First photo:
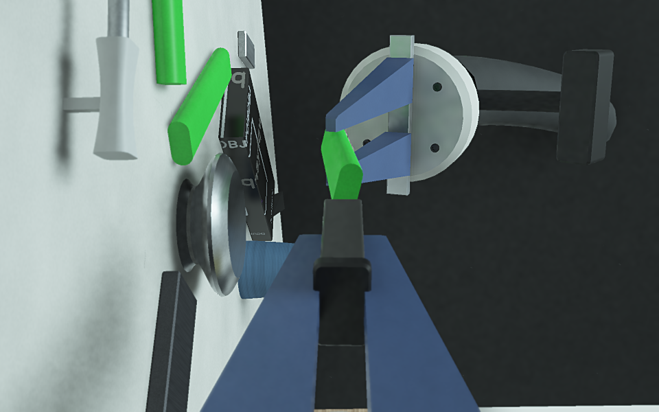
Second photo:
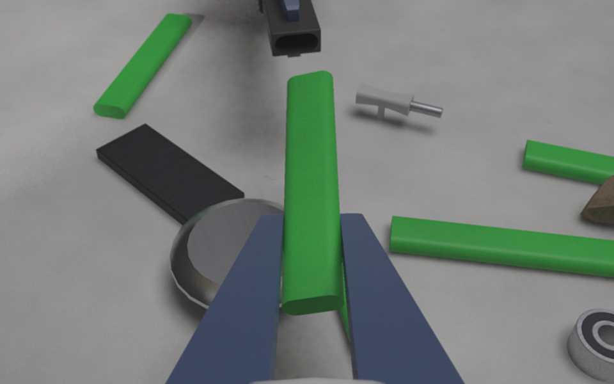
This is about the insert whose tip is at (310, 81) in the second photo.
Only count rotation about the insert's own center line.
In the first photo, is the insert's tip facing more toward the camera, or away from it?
toward
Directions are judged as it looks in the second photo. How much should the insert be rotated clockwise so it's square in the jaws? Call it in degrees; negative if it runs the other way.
14
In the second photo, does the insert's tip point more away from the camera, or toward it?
away
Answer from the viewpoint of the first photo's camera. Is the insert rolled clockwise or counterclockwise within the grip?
clockwise
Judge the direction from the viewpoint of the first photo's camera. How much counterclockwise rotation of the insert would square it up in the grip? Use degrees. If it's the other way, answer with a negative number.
14
